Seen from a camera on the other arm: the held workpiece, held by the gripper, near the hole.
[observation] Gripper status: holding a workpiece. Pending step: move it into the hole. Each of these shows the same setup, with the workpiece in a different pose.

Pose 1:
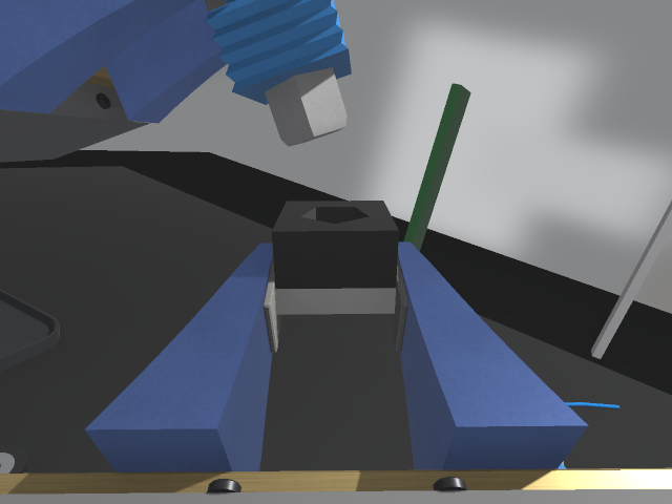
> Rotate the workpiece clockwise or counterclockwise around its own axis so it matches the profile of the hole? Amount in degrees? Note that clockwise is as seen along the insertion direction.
counterclockwise, 2.8°
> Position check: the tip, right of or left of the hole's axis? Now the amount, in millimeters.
left, 4.7 mm
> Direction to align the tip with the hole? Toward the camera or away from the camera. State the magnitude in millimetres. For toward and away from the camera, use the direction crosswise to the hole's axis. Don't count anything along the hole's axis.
toward, 2.6 mm
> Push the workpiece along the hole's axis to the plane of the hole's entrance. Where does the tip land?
(319, 211)
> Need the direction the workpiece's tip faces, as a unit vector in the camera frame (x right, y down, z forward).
[0.31, 0.92, 0.24]

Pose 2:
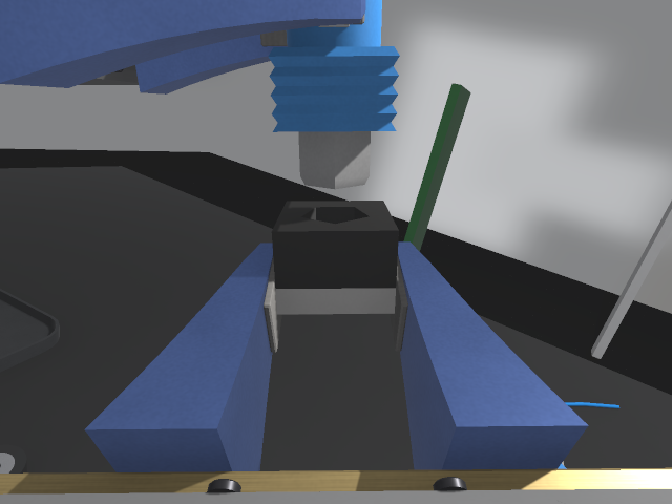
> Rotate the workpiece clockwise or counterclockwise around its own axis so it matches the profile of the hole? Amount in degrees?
0.0°
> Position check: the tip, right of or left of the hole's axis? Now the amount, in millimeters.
0.0 mm
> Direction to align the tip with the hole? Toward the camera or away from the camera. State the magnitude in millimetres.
0.0 mm
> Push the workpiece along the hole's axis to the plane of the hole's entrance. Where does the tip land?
(335, 213)
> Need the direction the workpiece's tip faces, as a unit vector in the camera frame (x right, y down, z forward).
[0.01, 0.94, 0.35]

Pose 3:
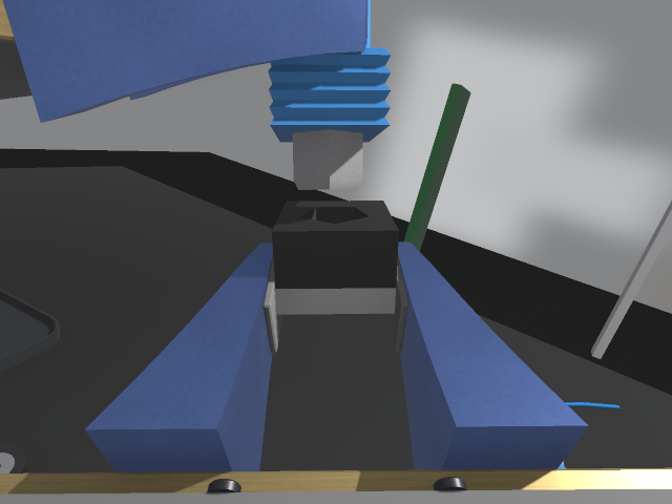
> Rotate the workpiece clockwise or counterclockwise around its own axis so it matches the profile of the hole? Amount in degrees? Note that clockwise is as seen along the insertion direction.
clockwise, 3.8°
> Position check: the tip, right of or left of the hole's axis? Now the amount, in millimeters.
left, 2.0 mm
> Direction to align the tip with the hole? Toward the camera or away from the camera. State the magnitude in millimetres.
away, 0.4 mm
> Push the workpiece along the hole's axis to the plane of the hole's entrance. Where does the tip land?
(328, 214)
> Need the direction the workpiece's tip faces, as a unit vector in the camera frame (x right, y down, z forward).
[0.01, 0.99, 0.16]

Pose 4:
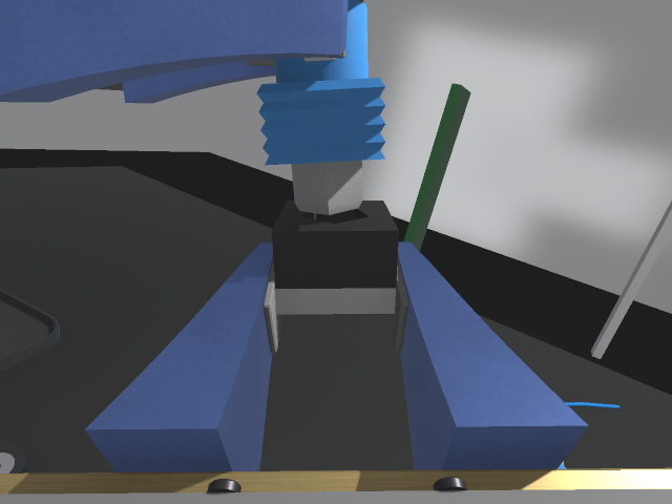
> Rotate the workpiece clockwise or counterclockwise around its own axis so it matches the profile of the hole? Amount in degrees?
0.0°
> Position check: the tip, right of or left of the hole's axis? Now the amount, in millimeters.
left, 1.7 mm
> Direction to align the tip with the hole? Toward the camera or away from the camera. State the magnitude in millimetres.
away, 0.8 mm
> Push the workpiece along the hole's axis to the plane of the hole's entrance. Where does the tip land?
(329, 214)
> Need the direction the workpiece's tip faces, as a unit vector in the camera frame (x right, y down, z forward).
[0.05, 0.94, 0.35]

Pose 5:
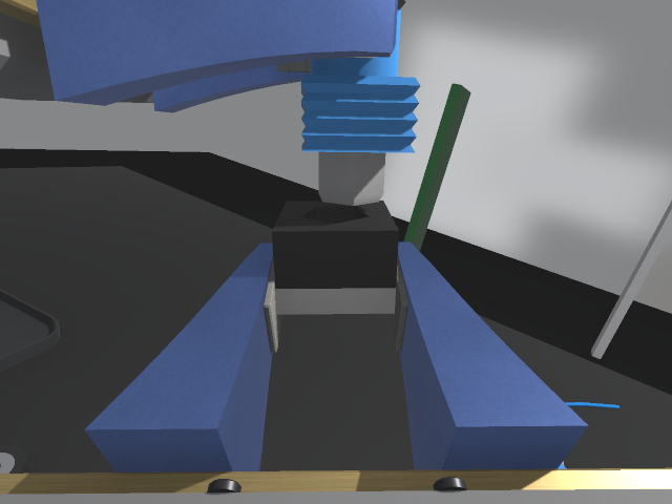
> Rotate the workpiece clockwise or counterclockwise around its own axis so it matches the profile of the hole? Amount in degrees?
clockwise, 4.4°
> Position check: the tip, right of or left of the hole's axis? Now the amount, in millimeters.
right, 4.4 mm
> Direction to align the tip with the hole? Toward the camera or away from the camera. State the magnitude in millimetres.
toward, 4.9 mm
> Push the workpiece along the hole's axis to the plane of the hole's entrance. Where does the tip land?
(349, 209)
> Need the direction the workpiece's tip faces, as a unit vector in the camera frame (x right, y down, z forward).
[-0.02, 0.95, 0.31]

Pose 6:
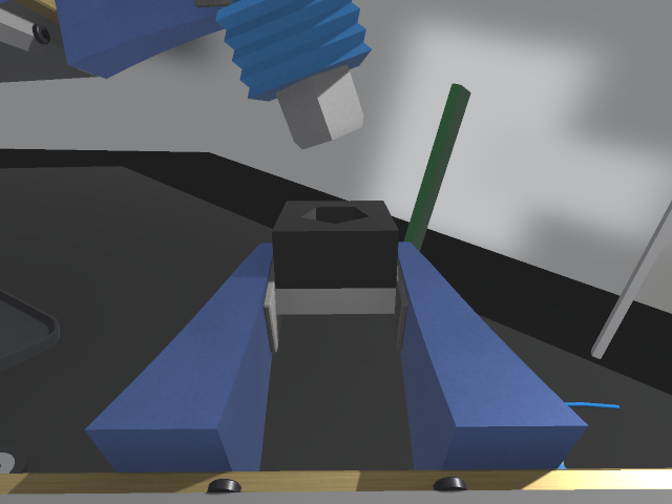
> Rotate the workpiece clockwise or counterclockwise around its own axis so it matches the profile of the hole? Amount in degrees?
clockwise, 1.2°
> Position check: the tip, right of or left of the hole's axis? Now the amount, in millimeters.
left, 0.7 mm
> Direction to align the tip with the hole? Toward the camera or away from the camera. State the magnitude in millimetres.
away, 2.6 mm
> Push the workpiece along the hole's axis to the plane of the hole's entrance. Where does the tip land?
(332, 216)
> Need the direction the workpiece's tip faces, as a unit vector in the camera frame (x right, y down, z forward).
[0.34, 0.88, 0.33]

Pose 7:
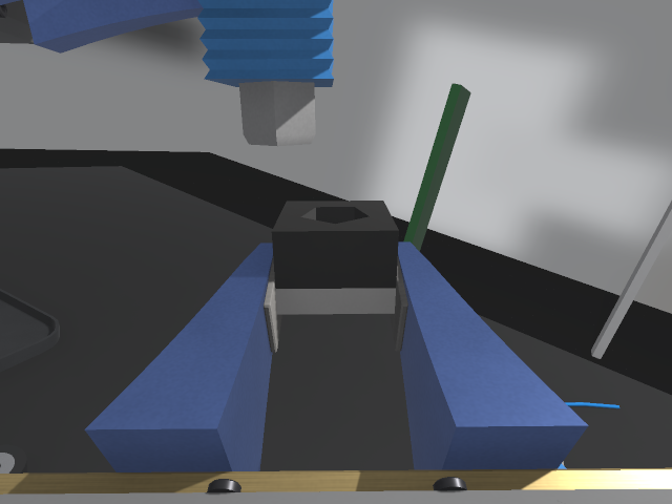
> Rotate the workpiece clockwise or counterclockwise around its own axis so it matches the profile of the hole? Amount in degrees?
clockwise, 1.0°
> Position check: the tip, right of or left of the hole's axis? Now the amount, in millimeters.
left, 14.6 mm
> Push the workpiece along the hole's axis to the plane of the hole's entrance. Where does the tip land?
(285, 214)
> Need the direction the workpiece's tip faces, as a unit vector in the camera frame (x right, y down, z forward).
[0.01, 0.94, 0.34]

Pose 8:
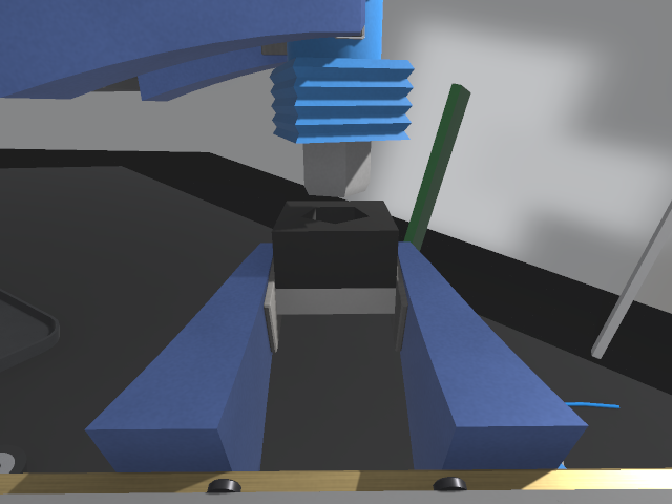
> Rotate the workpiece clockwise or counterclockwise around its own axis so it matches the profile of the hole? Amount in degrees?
clockwise, 17.0°
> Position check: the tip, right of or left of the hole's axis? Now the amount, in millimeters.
0.0 mm
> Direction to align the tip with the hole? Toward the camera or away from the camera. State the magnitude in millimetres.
0.0 mm
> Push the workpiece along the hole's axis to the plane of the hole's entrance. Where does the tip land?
(335, 213)
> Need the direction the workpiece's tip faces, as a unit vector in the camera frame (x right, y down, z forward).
[0.01, 0.94, 0.35]
